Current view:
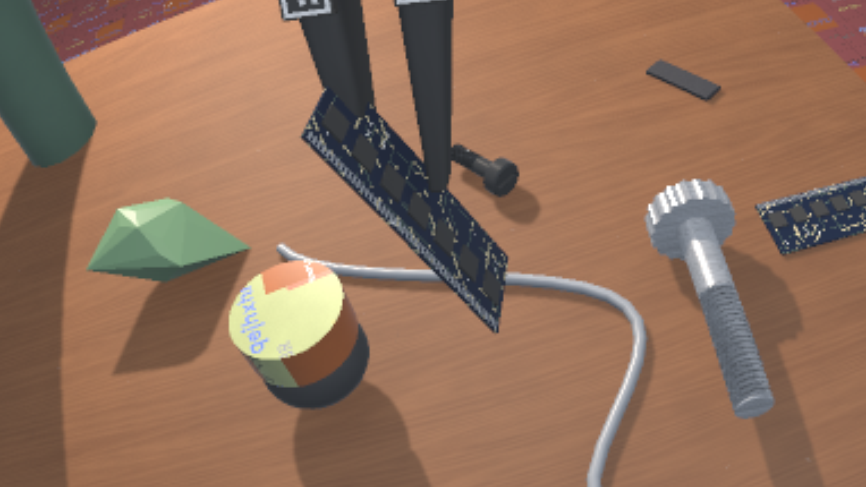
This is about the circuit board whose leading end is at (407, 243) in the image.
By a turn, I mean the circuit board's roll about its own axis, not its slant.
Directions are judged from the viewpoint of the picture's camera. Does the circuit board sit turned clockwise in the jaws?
no
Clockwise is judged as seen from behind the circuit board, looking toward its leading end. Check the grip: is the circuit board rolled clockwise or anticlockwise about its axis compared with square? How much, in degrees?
30° clockwise
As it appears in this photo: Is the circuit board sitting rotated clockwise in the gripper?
no
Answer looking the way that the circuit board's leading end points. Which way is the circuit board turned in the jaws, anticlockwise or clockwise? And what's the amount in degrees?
30° clockwise
